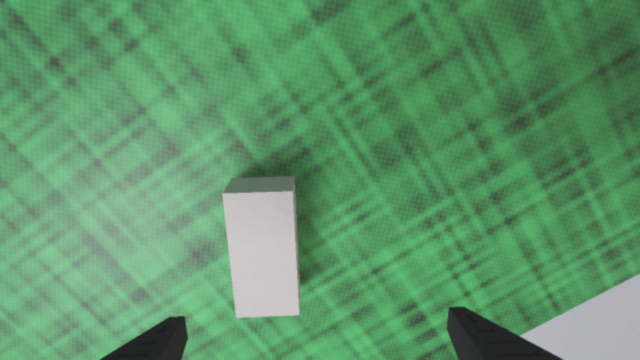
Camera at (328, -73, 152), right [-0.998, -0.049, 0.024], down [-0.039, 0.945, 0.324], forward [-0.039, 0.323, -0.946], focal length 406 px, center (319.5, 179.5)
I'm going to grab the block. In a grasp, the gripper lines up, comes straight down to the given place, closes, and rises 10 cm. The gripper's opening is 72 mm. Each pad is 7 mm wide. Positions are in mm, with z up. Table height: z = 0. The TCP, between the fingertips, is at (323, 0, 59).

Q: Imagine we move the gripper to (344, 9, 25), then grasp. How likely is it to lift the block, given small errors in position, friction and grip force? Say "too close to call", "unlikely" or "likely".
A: unlikely

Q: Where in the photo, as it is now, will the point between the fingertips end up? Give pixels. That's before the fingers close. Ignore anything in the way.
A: (256, 279)

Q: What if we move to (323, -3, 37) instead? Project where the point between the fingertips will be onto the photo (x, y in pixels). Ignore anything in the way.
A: (316, 269)

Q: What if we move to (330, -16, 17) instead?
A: (297, 208)

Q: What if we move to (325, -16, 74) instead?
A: (314, 306)

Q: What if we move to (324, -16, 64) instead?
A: (315, 284)

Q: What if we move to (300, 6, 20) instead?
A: (376, 269)

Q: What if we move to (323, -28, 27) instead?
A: (319, 188)
